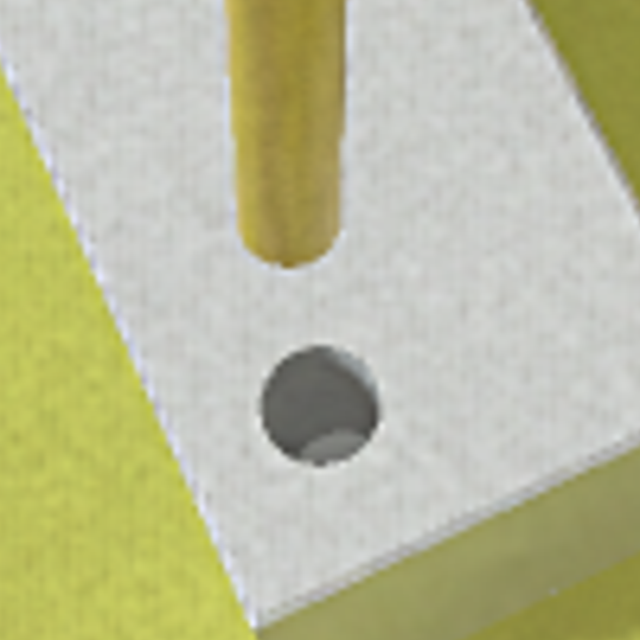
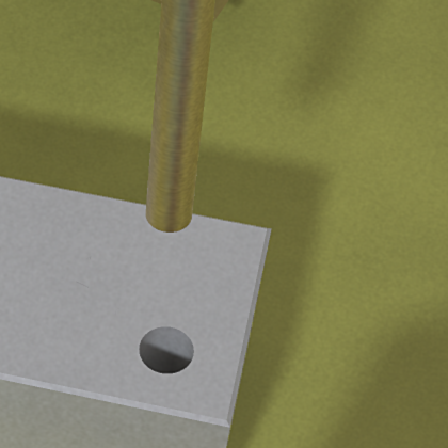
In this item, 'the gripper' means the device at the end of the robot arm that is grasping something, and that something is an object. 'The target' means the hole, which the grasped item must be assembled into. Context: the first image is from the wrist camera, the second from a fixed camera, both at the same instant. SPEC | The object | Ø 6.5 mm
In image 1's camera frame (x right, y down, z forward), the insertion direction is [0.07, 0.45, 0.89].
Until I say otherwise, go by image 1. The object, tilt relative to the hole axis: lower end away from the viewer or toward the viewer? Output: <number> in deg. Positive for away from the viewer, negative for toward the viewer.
-2
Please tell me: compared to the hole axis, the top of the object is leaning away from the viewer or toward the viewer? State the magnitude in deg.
away, 2°
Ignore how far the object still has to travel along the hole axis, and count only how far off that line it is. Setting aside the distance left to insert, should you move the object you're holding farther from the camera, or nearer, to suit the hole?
Nearer
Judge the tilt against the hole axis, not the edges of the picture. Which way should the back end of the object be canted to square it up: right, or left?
It should be canted left.
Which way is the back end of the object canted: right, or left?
It's canted right.
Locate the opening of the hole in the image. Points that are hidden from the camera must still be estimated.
[320, 405]
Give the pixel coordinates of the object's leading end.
[289, 217]
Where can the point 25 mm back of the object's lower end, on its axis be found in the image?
[286, 47]
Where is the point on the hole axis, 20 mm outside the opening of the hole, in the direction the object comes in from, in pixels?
[298, 323]
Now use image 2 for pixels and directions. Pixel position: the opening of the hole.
[166, 350]
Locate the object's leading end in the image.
[168, 214]
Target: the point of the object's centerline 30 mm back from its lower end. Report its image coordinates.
[183, 59]
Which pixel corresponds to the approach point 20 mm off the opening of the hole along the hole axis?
[174, 280]
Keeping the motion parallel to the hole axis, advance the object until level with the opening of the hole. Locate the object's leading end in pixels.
[155, 339]
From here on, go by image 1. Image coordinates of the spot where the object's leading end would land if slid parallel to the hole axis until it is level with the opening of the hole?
[328, 369]
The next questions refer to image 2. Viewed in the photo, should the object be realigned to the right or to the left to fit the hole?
Right
